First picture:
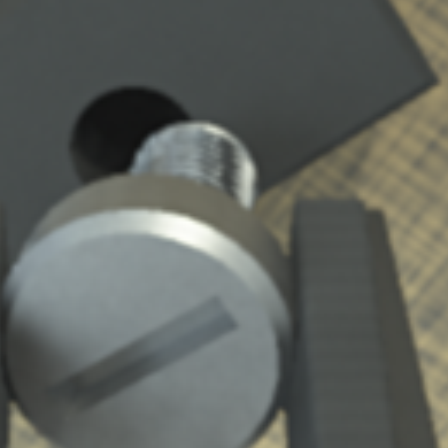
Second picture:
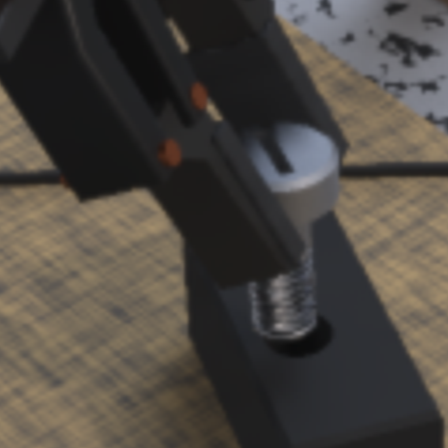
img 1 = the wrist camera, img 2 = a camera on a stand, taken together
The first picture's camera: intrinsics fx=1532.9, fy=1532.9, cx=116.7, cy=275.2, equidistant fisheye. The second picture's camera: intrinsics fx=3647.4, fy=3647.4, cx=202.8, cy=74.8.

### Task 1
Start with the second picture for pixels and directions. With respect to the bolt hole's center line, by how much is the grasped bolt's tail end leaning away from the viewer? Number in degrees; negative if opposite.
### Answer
+6.9
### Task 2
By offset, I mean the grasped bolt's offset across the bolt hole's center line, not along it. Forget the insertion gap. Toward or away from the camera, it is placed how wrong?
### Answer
Too much toward the camera
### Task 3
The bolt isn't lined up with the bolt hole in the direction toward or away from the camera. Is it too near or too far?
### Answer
Too near
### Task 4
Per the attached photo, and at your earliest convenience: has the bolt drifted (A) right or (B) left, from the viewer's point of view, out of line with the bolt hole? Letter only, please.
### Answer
B
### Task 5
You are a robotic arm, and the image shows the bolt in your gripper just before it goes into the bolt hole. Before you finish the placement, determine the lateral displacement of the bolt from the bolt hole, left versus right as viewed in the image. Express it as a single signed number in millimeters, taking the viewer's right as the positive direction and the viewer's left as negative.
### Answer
-2.4 mm
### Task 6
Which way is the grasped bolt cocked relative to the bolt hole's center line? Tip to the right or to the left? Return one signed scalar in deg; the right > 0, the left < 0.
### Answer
+0.4
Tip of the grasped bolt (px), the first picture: x=196, y=179
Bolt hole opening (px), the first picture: x=134, y=148
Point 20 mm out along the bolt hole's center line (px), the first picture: x=125, y=216
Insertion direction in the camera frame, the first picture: [0.05, -0.38, 0.92]
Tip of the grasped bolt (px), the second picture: x=284, y=322
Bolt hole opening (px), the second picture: x=298, y=333
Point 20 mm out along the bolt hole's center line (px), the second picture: x=294, y=252
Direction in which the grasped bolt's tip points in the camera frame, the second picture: [0.06, 0.86, 0.51]
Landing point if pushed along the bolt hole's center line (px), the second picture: x=286, y=355
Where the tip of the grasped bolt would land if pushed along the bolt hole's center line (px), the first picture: x=196, y=153
